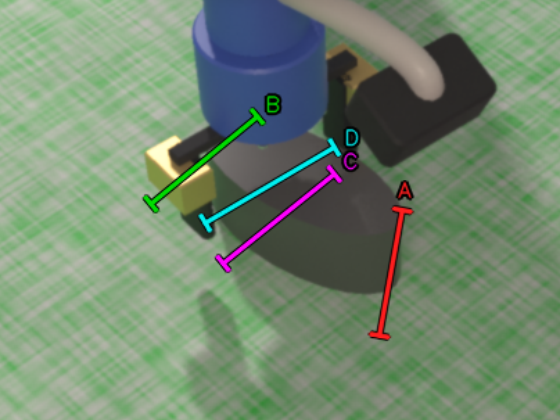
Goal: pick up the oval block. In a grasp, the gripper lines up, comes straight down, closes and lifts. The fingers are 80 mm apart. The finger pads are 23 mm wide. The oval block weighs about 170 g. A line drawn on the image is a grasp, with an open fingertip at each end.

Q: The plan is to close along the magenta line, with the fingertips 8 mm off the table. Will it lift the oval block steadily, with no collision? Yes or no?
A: Yes
